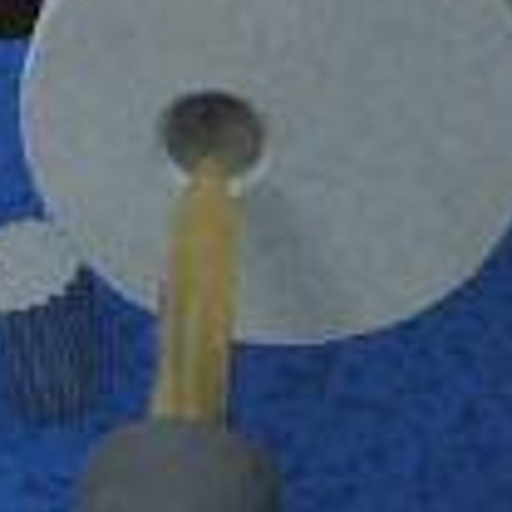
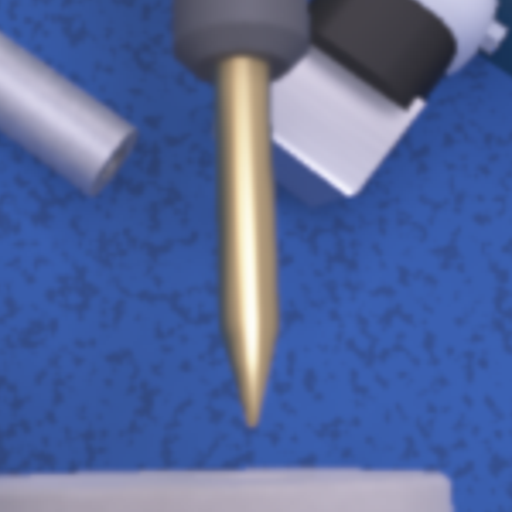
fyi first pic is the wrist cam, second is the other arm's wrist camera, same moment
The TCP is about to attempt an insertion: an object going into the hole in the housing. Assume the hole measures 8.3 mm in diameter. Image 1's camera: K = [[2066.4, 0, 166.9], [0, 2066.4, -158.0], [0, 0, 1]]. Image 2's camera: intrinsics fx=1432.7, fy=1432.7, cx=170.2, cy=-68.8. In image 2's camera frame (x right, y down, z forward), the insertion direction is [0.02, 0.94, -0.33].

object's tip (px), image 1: x=210, y=151
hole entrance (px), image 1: x=213, y=144
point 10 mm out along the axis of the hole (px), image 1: x=206, y=208
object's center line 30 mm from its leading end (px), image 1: x=184, y=435
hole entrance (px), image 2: x=253, y=475
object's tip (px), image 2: x=252, y=425
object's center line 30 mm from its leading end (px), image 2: x=242, y=95
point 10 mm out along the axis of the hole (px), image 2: x=249, y=353
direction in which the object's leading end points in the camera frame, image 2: [0.00, 0.88, -0.48]
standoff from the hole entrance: 4 mm
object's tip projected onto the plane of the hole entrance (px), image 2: x=253, y=476
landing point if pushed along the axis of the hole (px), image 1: x=213, y=126

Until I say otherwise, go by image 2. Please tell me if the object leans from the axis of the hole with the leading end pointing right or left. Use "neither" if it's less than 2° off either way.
neither

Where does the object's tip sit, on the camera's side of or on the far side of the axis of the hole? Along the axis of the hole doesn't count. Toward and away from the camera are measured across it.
camera's side

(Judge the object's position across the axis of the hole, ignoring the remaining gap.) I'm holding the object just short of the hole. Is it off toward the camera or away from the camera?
It's off toward the camera.

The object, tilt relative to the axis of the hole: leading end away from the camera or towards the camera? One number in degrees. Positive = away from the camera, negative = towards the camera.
-9.4

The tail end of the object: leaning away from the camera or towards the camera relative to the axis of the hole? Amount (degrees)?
away, 9.4°
